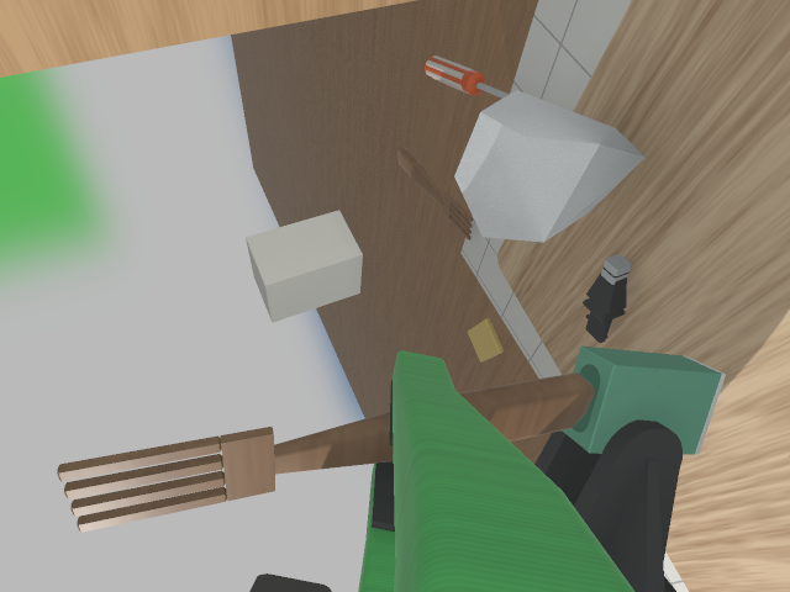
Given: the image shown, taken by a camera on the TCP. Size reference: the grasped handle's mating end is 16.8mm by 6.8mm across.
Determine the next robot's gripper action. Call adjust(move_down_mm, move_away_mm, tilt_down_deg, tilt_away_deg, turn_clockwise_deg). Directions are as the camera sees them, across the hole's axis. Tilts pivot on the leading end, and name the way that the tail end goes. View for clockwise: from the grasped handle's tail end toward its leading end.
adjust(0.0, 1.9, -12, -5, -20)

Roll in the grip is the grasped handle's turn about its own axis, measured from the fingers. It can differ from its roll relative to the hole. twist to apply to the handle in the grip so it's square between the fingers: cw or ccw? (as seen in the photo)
ccw

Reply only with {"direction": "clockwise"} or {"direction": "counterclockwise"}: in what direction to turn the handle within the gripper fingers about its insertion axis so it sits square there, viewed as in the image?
{"direction": "counterclockwise"}
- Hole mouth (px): [583, 398]
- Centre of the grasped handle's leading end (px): [585, 398]
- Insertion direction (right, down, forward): [0.92, 0.11, 0.37]
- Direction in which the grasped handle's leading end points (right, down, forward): [0.94, -0.11, 0.31]
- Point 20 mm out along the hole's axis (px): [517, 394]
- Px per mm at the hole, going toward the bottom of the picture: 4.0
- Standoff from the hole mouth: 1.2 mm
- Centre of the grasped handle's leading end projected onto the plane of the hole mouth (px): [589, 398]
